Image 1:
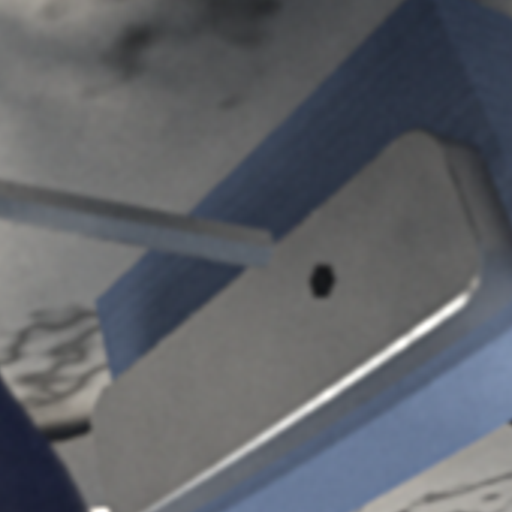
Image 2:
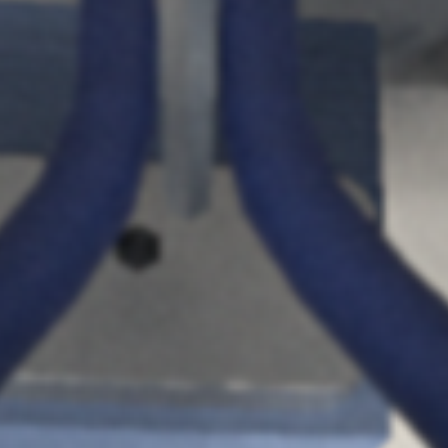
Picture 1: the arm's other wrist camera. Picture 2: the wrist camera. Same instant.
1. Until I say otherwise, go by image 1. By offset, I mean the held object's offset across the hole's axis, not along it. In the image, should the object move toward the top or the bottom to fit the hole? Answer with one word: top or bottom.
bottom

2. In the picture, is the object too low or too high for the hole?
It's too high in the picture.

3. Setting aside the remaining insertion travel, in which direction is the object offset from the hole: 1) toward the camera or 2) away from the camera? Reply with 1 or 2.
1

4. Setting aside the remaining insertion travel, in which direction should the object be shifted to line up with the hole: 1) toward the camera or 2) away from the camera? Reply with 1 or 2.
2

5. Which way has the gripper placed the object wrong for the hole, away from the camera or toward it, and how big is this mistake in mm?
Toward the camera, 2 mm.

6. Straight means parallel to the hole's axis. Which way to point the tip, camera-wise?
Away from the camera.
